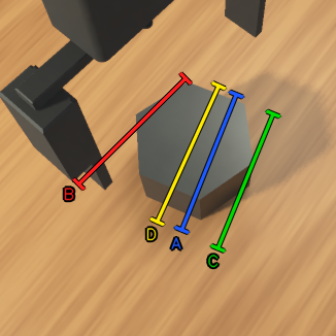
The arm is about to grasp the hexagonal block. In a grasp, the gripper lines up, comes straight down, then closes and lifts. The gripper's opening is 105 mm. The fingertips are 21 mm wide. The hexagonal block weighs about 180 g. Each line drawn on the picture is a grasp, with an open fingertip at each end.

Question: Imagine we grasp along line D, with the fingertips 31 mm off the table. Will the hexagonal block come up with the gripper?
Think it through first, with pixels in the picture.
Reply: Open fingertips: [157, 221] and [218, 85]
Way in: clear.
The fingers overlap it by 14 mm from their tips.
Width at the pads: 71 mm
Once gripped, the pads press on it head-on.
Weight: about 180 g
Center of mass: [194, 151], 2 mm horizontally from the middle of where it's gripped
The pads can hold that.
Answer: Yes
